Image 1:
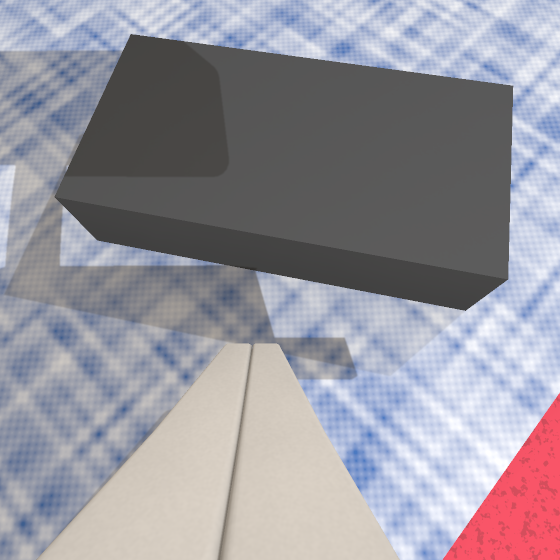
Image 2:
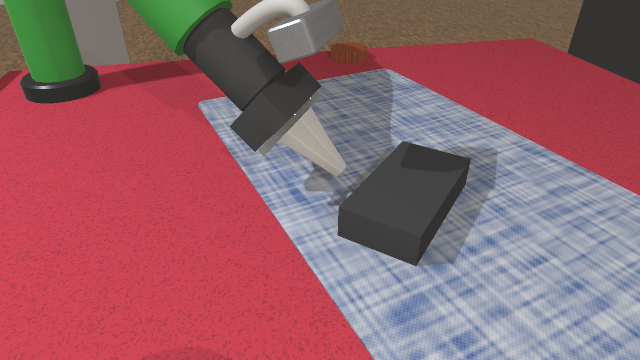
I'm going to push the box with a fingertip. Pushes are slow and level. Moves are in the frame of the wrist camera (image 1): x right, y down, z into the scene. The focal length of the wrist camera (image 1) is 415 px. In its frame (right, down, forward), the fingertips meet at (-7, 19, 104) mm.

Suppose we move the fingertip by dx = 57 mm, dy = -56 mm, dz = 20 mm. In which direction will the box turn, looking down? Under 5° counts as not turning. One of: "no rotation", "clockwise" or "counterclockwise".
counterclockwise

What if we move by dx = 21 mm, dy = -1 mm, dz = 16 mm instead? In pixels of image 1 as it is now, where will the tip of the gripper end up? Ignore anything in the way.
(329, 342)

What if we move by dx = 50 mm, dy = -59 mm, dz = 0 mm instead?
(451, 119)

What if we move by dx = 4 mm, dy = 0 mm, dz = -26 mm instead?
(262, 380)

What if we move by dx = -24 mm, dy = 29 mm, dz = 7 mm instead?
(166, 456)

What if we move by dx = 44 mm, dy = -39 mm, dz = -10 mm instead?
(441, 189)
